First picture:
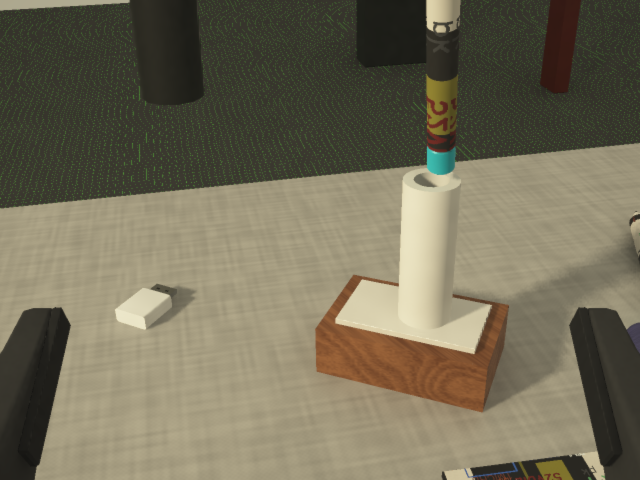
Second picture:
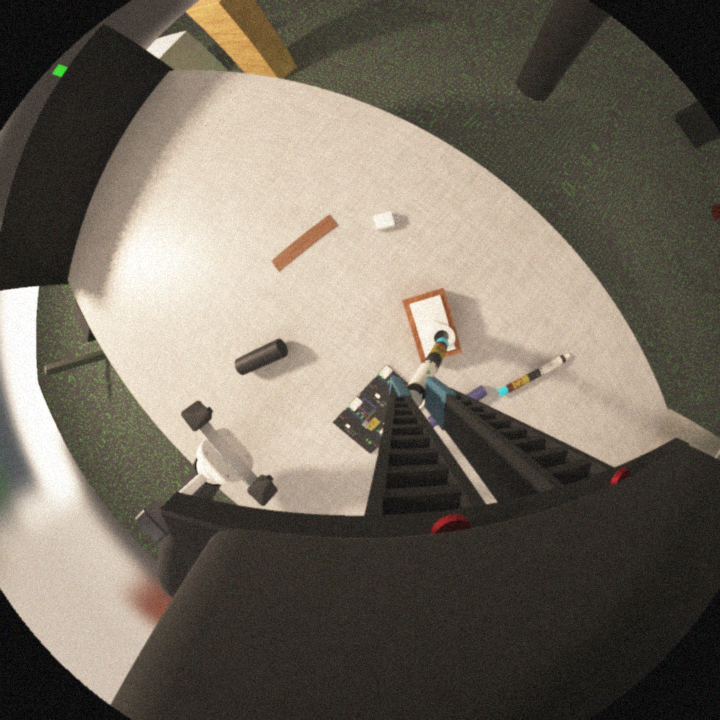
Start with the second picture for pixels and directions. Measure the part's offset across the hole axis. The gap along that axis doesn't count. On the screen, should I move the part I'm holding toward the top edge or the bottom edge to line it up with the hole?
top
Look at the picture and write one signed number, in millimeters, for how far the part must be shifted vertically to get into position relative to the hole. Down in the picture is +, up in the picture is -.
-4 mm
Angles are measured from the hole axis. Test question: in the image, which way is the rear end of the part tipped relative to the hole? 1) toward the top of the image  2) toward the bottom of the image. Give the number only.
2
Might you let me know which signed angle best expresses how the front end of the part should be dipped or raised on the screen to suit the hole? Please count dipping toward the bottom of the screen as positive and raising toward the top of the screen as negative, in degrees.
+7°
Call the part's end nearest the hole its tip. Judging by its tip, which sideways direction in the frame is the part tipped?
Right
